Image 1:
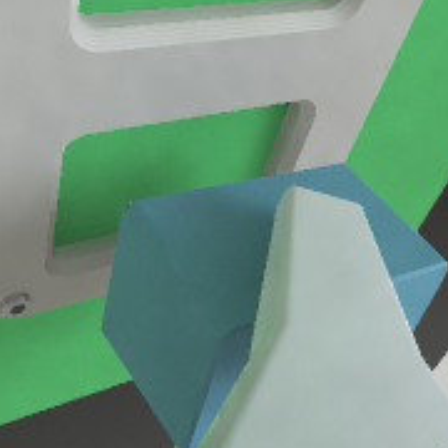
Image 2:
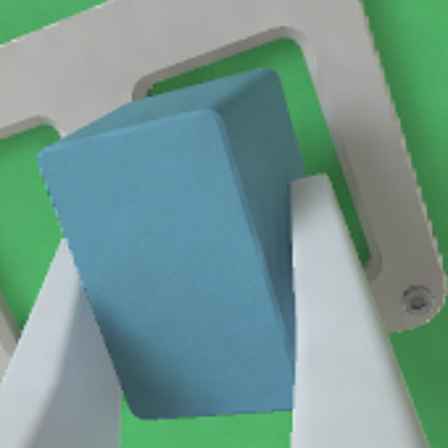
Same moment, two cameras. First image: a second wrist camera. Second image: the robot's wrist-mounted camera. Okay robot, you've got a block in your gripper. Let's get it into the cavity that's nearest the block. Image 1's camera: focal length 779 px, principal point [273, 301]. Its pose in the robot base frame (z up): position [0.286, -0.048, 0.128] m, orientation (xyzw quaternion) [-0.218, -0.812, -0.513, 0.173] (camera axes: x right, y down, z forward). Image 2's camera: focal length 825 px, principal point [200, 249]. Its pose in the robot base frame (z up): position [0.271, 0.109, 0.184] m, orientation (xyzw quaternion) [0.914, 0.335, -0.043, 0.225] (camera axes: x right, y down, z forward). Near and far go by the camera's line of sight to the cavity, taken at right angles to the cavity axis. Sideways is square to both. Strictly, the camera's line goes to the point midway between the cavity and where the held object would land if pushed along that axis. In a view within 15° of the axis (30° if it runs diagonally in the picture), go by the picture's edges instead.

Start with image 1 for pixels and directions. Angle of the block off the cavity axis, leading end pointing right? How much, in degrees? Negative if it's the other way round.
-5.3

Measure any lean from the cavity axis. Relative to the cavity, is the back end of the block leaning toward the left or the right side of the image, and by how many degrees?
Toward the right side, 5.3 degrees

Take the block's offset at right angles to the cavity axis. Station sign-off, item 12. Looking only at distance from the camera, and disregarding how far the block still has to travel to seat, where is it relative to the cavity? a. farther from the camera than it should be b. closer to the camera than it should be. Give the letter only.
b

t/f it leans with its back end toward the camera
true

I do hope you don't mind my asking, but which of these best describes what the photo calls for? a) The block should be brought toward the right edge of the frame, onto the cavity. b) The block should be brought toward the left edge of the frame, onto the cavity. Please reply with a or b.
b

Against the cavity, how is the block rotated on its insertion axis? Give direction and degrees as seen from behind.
Clockwise 3.7°

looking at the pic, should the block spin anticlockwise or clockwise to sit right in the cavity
anticlockwise

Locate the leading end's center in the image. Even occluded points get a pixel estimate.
[226, 245]

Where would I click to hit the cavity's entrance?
[183, 189]

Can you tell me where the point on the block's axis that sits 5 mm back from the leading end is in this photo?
[243, 265]

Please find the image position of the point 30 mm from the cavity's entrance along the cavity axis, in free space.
[274, 327]

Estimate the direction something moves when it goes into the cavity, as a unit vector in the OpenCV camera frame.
[-0.50, -0.76, 0.41]

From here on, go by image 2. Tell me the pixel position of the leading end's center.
[232, 213]

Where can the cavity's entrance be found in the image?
[257, 182]

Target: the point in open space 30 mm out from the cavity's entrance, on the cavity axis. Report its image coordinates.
[220, 249]

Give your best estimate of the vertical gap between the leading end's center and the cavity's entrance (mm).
14.2 mm

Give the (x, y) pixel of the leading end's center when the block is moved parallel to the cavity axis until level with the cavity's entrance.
[248, 184]

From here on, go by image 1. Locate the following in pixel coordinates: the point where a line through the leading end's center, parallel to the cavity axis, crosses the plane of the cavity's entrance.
[185, 182]

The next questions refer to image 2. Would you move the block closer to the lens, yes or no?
Yes

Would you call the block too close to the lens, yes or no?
No
